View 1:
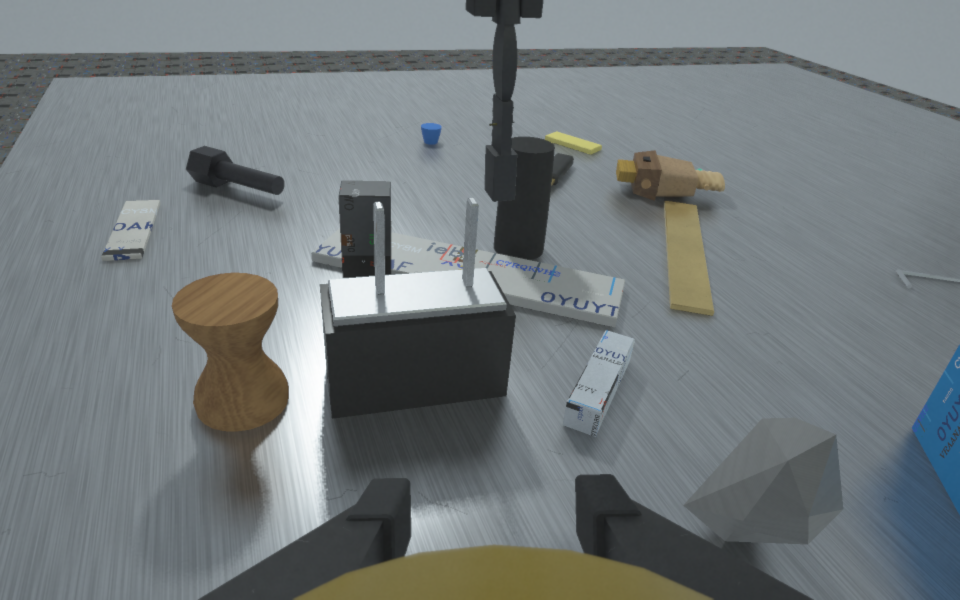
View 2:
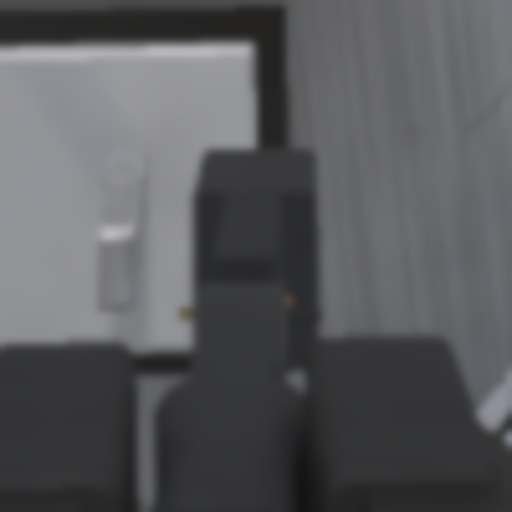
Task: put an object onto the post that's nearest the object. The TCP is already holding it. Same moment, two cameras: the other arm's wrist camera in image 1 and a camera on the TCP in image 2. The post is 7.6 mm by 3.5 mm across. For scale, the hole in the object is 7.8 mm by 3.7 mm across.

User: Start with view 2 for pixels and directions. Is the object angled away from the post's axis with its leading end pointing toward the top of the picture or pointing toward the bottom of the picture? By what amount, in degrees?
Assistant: down, 1°
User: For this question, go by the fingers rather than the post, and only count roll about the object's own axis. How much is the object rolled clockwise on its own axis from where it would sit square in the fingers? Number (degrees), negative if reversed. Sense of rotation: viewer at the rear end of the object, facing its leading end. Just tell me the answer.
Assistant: 0
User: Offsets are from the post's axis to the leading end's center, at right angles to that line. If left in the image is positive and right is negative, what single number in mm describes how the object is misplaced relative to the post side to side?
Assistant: -12.9 mm
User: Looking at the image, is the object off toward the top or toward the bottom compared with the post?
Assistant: It's off toward the top of the image.
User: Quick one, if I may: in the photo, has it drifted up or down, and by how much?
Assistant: Up, 4.0 mm
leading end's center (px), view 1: [499, 194]
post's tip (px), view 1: [472, 200]
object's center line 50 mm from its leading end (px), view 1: [503, 77]
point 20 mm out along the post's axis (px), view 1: [476, 155]
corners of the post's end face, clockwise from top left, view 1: [467, 197], [474, 197], [478, 203], [471, 204]
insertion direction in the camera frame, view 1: [-0.07, 0.84, 0.54]
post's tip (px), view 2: [116, 272]
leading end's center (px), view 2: [261, 228]
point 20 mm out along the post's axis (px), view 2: [107, 332]
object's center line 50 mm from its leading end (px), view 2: [245, 379]
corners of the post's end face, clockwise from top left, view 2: [99, 233], [131, 233], [133, 311], [101, 312]
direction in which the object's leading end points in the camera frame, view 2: [0.06, 0.02, 1.00]
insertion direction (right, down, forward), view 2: [0.01, 0.00, 1.00]
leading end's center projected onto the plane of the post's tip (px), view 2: [261, 227]
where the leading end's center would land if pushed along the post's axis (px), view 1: [499, 195]
